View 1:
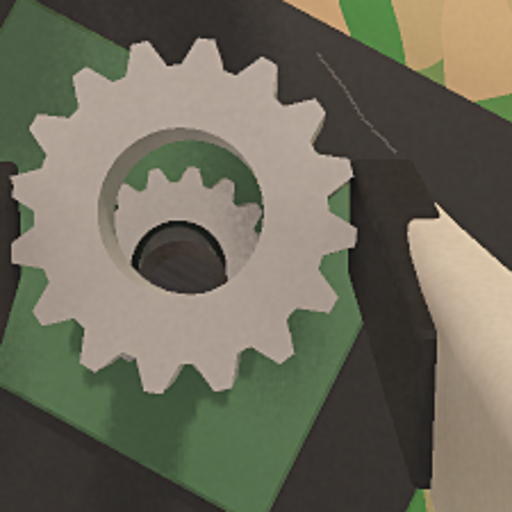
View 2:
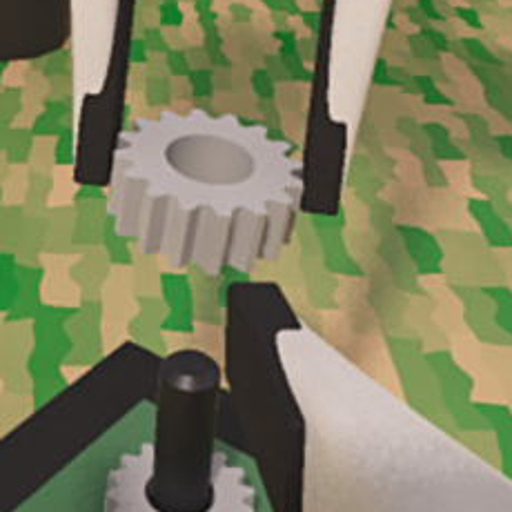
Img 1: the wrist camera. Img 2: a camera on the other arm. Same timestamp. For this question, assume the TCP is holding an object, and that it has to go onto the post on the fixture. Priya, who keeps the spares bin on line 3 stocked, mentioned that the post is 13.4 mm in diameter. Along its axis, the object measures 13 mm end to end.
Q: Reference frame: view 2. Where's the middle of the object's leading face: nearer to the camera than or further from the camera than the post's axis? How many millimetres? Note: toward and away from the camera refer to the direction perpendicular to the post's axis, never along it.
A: 11.6 mm nearer

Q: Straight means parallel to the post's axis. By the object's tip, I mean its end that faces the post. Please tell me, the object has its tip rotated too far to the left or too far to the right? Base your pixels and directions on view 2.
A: Too far to the left.

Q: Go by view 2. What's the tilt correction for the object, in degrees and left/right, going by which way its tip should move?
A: 5° right

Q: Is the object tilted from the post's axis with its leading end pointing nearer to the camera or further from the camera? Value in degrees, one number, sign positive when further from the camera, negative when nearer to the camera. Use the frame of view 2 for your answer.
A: 5

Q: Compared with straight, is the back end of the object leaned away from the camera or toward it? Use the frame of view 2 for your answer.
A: Toward the camera

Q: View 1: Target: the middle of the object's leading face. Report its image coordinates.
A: x=190, y=216

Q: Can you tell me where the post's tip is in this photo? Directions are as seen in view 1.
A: x=182, y=289

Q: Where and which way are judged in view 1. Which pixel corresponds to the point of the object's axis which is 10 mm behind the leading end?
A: x=182, y=212

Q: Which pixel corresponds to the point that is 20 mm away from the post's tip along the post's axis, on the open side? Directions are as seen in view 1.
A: x=184, y=304

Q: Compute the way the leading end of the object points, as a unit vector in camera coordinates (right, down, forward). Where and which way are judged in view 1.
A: [0.07, 0.21, 0.98]

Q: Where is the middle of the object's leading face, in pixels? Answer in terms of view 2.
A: x=198, y=215

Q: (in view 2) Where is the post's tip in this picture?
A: x=190, y=362

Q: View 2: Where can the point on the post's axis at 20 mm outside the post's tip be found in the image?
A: x=197, y=285

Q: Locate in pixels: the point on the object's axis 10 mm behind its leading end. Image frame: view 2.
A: x=207, y=171

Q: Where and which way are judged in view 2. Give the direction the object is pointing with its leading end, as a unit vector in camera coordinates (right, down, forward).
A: [-0.10, 0.84, 0.54]

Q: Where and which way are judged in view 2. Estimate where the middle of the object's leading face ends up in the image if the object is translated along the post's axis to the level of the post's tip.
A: x=184, y=398

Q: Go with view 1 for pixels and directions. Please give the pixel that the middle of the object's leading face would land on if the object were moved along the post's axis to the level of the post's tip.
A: x=183, y=205

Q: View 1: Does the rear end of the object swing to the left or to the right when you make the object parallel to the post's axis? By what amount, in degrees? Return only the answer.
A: 6° right
